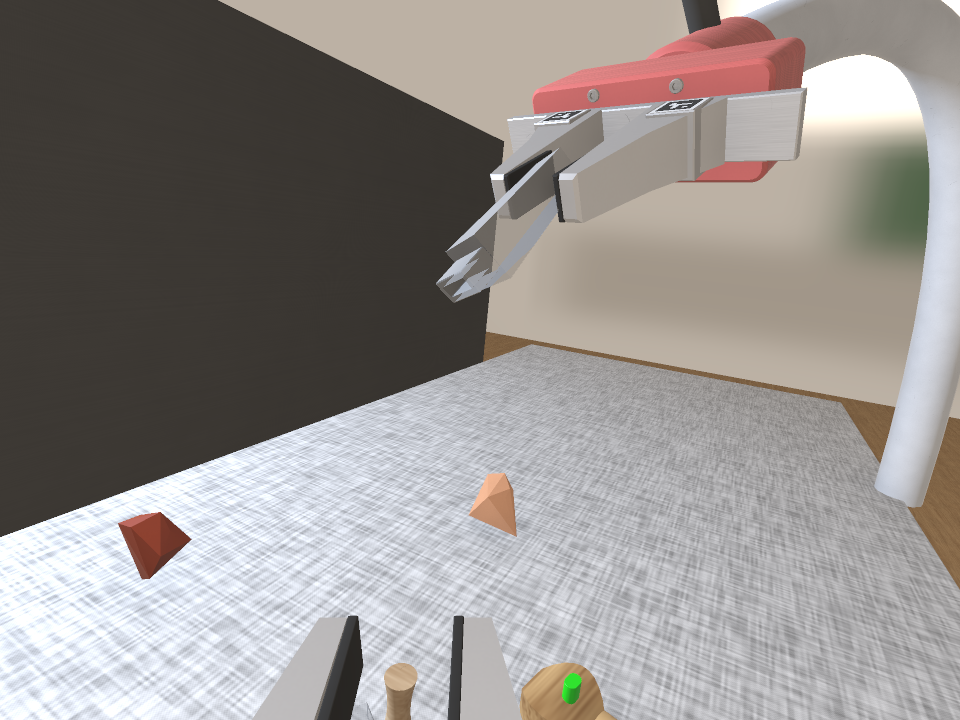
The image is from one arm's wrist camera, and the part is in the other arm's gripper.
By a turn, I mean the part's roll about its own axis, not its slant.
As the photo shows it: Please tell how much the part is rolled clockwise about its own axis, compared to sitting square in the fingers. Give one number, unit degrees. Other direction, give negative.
-26.5
